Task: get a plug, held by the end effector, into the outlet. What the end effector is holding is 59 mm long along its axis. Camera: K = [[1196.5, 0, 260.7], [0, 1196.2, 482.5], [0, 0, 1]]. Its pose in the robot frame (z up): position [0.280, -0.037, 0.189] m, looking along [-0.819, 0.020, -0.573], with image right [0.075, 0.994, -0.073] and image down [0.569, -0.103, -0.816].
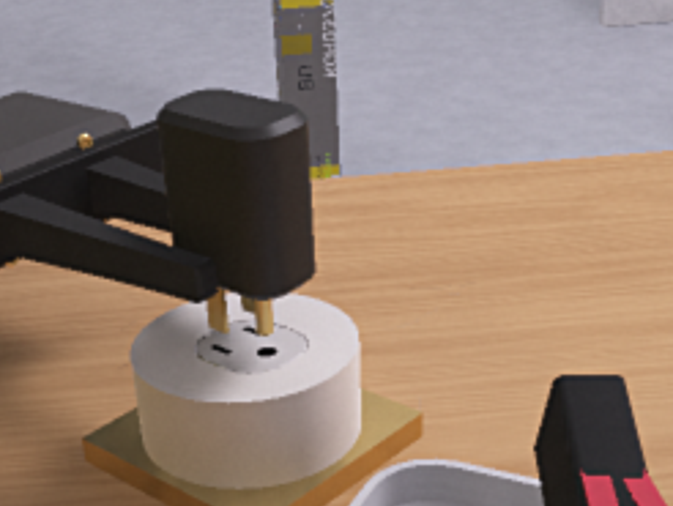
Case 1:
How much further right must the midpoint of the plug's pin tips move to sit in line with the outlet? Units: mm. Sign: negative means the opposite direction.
0
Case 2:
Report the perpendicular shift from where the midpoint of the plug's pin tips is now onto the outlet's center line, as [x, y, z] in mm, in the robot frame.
[0.0, 0.0, 0.0]
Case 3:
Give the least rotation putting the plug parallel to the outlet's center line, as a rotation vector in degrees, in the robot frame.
[0, 0, 0]
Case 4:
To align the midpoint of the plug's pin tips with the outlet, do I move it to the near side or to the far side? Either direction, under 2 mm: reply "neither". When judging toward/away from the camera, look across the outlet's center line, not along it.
neither
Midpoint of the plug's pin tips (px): [249, 326]
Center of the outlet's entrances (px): [251, 345]
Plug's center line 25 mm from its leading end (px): [241, 239]
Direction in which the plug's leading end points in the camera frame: [0.07, 0.82, 0.57]
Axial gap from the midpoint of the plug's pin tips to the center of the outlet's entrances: 6 mm
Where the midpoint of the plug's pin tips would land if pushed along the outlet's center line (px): [251, 345]
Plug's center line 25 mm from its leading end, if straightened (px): [241, 239]
